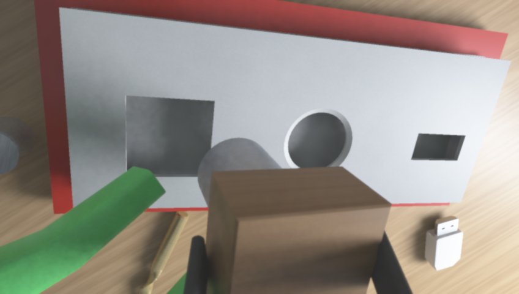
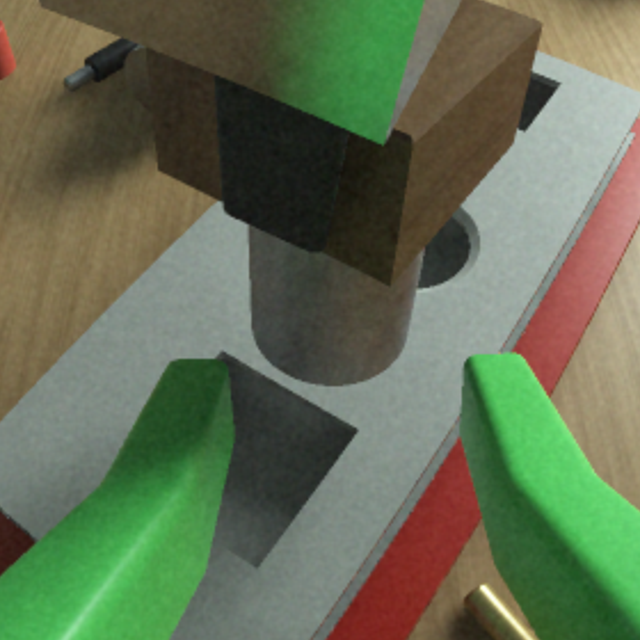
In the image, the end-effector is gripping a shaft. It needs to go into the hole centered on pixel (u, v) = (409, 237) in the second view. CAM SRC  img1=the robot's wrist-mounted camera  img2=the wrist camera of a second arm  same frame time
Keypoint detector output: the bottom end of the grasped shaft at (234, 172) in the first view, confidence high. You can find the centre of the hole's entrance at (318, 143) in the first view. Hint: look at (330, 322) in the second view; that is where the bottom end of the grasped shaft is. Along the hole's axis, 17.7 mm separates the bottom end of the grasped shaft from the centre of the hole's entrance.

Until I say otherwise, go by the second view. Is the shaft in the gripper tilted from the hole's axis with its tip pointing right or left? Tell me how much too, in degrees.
Left, 3°

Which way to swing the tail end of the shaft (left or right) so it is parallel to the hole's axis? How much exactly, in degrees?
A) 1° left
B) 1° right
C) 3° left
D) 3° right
C

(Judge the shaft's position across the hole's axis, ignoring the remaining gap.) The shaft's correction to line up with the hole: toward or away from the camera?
Away

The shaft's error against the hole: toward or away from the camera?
Toward

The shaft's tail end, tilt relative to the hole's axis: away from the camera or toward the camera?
Away

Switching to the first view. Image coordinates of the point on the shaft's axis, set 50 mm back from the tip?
(297, 267)

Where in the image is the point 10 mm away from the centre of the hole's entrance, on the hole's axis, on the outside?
(328, 152)

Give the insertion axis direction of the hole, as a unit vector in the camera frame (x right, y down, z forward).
[-0.24, -0.36, 0.90]

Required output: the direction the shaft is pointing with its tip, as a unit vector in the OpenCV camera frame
[-0.34, -0.37, 0.87]

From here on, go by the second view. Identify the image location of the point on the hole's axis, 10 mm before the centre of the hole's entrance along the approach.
(413, 204)

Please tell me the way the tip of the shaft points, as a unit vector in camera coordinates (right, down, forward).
[-0.09, 0.68, 0.73]

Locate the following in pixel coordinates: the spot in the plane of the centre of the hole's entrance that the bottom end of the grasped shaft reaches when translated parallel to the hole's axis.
(331, 377)

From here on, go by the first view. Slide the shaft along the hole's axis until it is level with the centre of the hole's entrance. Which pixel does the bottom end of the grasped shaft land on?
(227, 153)

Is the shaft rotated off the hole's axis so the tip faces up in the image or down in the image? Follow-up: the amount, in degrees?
Up, 1°
